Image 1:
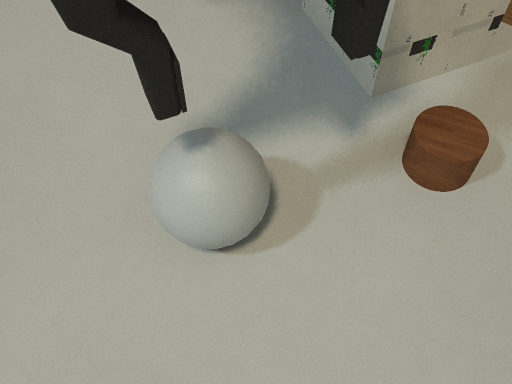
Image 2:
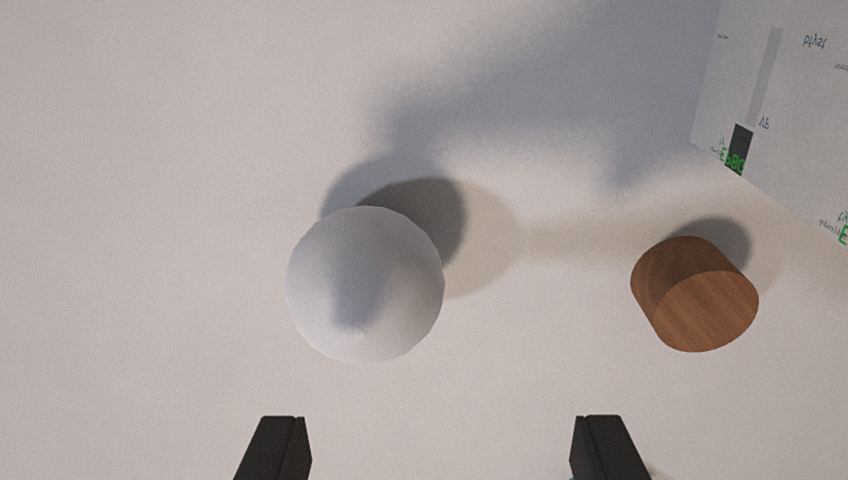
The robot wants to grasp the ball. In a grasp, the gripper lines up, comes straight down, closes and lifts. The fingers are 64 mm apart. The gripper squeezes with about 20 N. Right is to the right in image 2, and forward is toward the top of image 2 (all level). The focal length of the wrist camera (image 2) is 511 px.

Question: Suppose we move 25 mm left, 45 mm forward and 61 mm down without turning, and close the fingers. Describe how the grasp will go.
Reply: The fingers miss it, and close on air.

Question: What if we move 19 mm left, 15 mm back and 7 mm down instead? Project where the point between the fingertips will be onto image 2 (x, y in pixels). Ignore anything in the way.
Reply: (368, 454)

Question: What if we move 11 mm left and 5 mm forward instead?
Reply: (395, 422)

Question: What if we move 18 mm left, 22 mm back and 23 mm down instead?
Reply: (378, 423)
